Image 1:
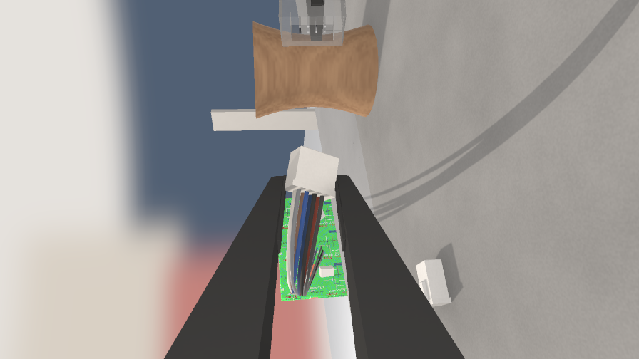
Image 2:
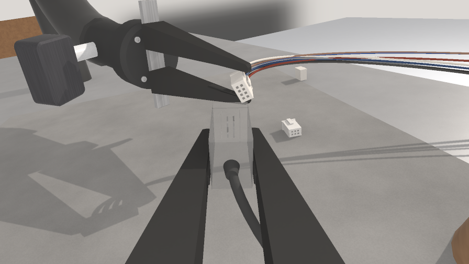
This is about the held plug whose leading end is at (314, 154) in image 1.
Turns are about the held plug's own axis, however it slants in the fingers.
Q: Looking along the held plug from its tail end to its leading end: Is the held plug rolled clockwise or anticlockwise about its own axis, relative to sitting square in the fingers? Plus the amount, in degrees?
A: clockwise, 27°
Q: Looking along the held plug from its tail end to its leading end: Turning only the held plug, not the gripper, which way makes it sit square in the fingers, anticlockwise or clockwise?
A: anticlockwise
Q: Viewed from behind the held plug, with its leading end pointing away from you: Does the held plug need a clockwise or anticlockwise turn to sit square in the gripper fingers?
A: anticlockwise
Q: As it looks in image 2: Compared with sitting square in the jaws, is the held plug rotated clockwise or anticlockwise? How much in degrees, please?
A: anticlockwise, 27°
